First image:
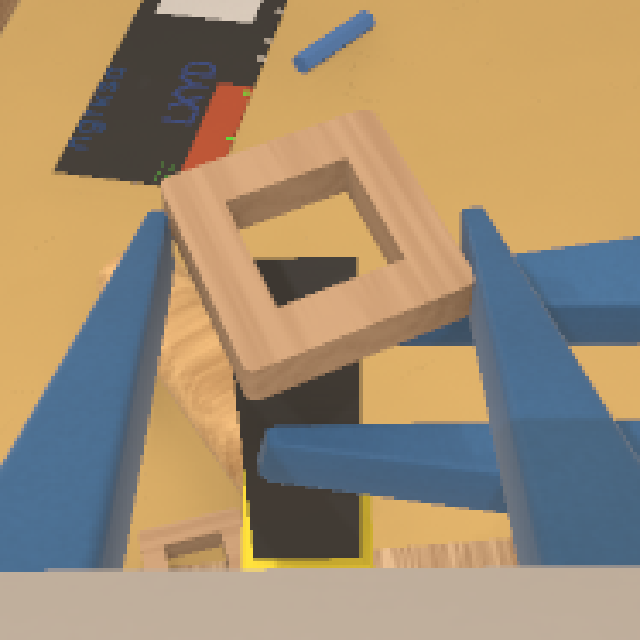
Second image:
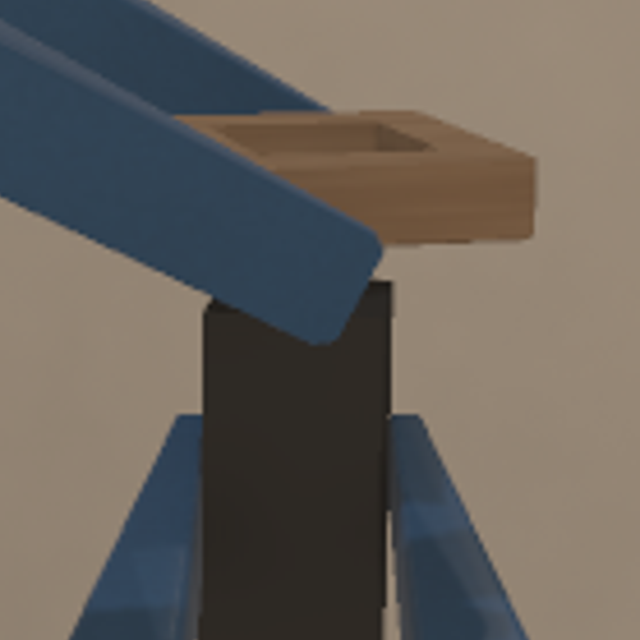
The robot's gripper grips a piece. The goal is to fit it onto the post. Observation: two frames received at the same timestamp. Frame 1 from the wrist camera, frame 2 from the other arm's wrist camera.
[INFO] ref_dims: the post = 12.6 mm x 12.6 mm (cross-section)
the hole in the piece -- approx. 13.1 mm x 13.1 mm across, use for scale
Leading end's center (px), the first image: x=313, y=262
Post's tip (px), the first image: x=296, y=310
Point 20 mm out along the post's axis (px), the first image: x=289, y=189
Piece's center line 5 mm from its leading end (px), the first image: x=313, y=232
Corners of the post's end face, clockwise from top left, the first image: x=235, y=258, x=356, y=256, x=360, y=365, x=232, y=367
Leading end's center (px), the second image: x=319, y=213
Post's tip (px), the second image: x=302, y=295
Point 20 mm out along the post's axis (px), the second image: x=307, y=19
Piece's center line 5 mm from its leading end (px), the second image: x=321, y=144
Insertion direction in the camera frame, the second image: [-0.02, 1.00, 0.10]
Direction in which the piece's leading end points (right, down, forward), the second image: [-0.02, 0.99, 0.11]
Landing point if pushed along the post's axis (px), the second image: x=317, y=301
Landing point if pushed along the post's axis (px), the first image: x=315, y=298

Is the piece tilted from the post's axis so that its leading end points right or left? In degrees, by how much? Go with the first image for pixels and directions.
1° left

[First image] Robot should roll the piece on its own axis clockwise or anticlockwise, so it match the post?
clockwise

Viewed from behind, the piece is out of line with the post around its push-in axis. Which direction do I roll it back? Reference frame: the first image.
Clockwise

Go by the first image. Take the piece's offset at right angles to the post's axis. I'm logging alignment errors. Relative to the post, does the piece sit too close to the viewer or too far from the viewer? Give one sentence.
It sits too far from the viewer.

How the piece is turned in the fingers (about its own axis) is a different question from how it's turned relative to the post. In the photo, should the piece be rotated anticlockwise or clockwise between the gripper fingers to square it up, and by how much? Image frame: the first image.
It should be rotated 24° clockwise between the fingers.

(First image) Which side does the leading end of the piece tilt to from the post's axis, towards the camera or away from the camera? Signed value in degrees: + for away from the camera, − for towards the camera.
0

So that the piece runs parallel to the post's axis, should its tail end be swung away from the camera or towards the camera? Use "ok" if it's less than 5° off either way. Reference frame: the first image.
ok
